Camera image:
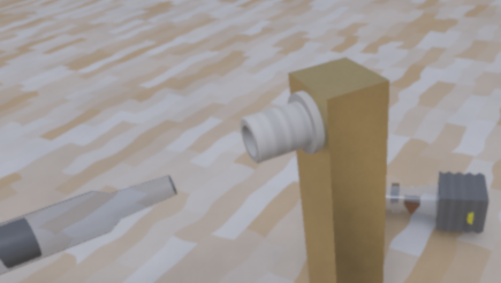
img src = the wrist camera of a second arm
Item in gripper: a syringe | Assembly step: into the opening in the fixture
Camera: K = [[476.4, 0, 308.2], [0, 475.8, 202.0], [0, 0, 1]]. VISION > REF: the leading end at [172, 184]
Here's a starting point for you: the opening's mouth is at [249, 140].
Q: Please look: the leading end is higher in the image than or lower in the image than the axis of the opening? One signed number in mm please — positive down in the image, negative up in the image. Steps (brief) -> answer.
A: Leading end at [172, 184], opening at [249, 140]
Gap along the axis ≈ 19.4 mm
Pushed straight in, it lands at [252, 158]
Its miss has a component of 17.4 px down in the image
Scale that way ≈ 4.29 px/mm
Offset = 17.4 / 4.29 = 4.1 mm
Final answer: 4.1
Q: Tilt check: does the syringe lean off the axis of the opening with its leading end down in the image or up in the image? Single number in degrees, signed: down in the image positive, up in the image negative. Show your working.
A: Leading end at [172, 184]
30 mm back along its center line: [30, 237]
If it were straight, that would be at [28, 232]
The difference has a component of 5.0 px down in the image
At about 4.99 px/mm, that's 5.0 / 4.99 = 1.0 mm
Its tail end leans asin(1.0 / 30) = 2° that way, so its leading end points up in the image
Final answer: -2
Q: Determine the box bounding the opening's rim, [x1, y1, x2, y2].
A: [242, 125, 256, 156]
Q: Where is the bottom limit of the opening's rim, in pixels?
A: [254, 156]
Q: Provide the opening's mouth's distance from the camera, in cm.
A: 11.2 cm
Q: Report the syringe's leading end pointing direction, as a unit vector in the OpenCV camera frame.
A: [0.85, -0.37, 0.37]
